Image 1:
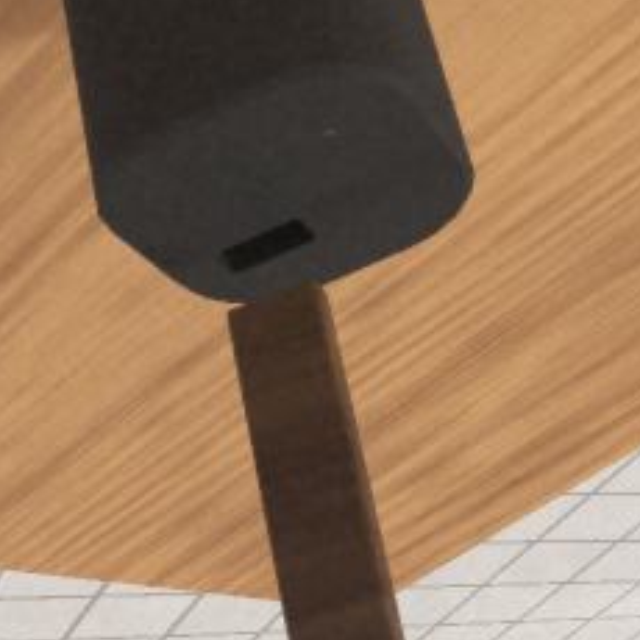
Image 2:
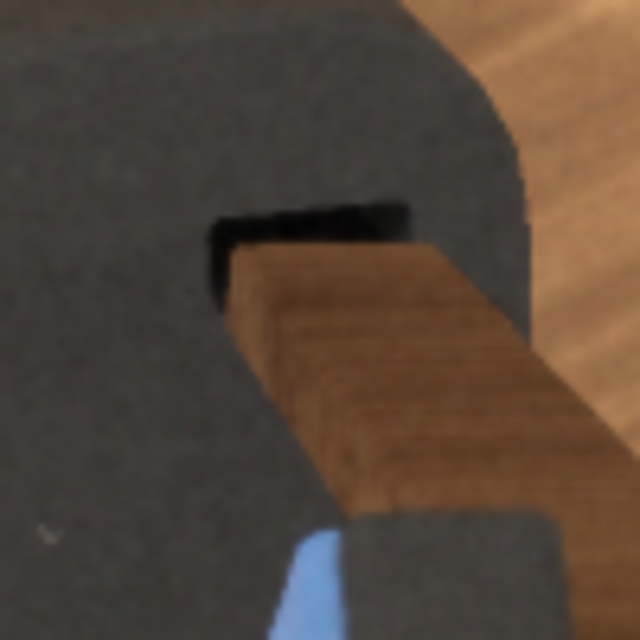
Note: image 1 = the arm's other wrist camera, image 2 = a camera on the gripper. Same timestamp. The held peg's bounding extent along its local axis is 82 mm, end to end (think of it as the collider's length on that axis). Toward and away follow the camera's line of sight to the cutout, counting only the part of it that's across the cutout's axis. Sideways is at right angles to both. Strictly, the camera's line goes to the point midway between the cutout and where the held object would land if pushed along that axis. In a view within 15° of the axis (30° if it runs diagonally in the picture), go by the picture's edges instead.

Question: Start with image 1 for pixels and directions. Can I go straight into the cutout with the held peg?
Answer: No. Roll the held peg 5° counterclockwise, as seen from its back end. Then guide it straight in.
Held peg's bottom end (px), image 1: x=277, y=304
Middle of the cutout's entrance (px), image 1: x=264, y=247
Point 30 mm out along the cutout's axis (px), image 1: x=327, y=531
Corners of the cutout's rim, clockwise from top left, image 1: x=210, y=256, x=297, y=217, x=318, y=238, x=233, y=275
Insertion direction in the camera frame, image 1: [-0.22, -0.85, 0.48]
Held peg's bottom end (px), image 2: x=333, y=292
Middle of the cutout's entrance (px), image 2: x=311, y=258
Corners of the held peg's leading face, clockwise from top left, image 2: x=230, y=245, x=440, y=241, x=435, y=338, x=227, y=342
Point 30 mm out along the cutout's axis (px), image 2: x=424, y=442
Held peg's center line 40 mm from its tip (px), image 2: x=535, y=545
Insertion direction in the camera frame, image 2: [0.01, -0.36, 0.93]
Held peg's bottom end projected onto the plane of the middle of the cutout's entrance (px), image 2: x=311, y=257
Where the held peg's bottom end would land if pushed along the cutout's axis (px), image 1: x=264, y=247
